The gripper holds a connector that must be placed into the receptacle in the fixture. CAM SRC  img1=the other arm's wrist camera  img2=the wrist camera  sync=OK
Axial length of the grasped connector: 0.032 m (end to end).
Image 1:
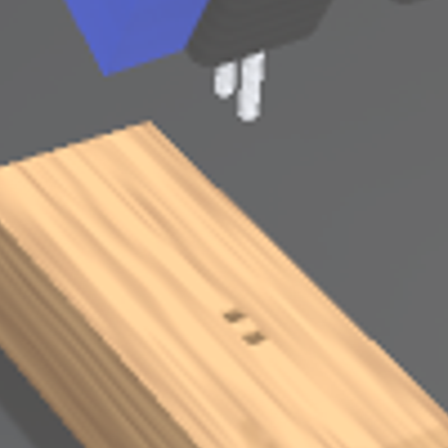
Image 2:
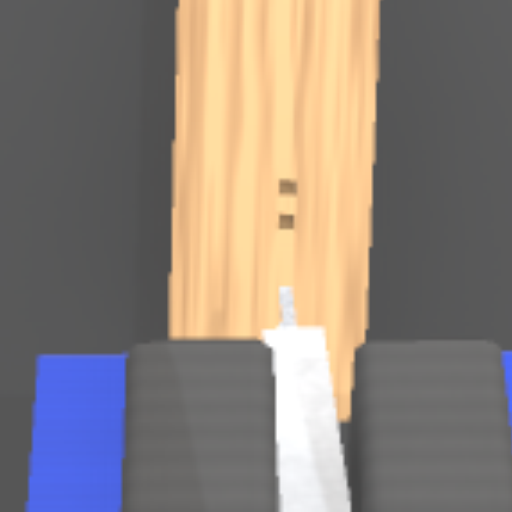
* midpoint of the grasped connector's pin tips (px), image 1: [235, 103]
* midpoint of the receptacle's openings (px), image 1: [244, 325]
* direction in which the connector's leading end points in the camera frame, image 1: [-0.06, 0.66, 0.75]
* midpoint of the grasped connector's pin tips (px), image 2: [285, 309]
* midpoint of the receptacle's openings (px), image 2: [286, 206]
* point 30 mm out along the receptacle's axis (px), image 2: [304, 435]
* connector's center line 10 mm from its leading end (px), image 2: [297, 405]
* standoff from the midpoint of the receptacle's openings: 15.5 mm
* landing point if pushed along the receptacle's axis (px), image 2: [278, 205]
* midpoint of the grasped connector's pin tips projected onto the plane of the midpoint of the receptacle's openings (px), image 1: [235, 328]
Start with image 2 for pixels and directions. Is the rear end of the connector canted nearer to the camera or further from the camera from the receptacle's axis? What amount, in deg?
5° further
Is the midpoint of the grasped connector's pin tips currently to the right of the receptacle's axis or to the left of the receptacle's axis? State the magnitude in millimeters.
0.6 mm left
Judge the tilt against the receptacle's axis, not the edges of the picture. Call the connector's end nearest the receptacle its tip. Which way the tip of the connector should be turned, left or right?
It should be turned to the right.
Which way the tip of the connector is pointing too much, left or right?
It points too much to the left.
